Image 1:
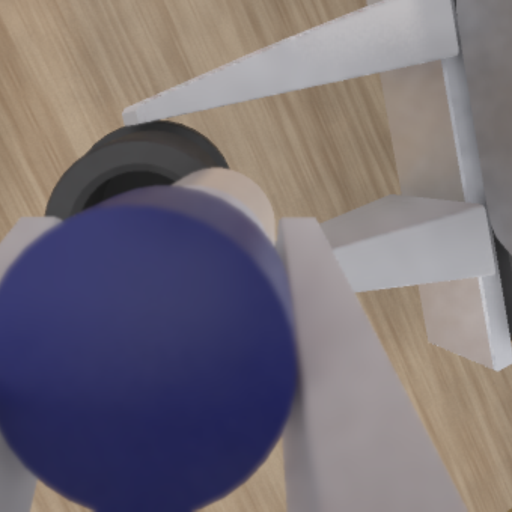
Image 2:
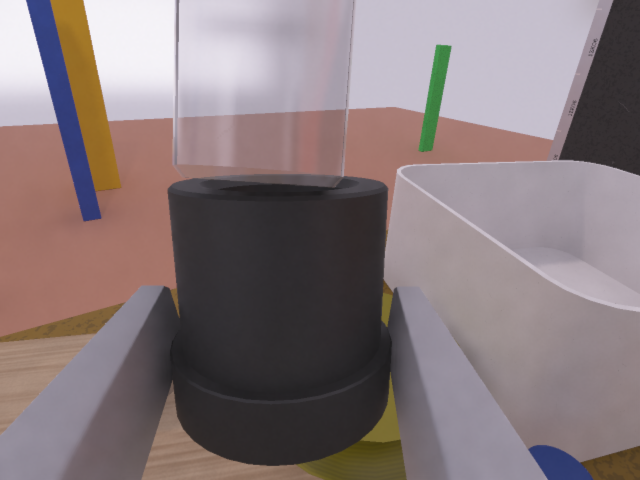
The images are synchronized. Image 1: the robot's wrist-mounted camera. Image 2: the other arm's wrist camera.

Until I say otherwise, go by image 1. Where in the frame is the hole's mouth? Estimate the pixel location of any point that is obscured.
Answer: (139, 233)
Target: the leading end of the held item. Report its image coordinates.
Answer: (217, 224)
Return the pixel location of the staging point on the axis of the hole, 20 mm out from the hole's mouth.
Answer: (116, 280)
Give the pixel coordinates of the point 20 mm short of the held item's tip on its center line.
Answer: (195, 261)
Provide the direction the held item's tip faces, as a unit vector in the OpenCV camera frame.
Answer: [0.07, -0.06, 1.00]
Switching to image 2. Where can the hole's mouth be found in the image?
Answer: (280, 182)
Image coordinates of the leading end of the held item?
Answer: (260, 182)
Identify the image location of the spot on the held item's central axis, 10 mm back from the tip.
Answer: (265, 73)
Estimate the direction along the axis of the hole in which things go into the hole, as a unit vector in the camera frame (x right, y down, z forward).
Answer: [-0.01, 0.97, 0.25]
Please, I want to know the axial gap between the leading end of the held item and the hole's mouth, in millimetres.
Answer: 1.0
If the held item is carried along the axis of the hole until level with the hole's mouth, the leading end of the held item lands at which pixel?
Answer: (261, 193)
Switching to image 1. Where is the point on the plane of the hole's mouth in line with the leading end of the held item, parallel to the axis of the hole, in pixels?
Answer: (217, 223)
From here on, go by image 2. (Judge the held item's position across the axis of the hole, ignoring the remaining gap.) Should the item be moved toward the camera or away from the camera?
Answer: away from the camera
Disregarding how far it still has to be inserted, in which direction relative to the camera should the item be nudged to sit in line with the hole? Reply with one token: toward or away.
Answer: away
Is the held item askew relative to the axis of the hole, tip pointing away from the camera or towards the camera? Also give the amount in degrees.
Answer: 6° towards
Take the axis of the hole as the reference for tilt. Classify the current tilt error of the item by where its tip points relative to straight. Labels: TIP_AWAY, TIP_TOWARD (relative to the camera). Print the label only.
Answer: TIP_TOWARD
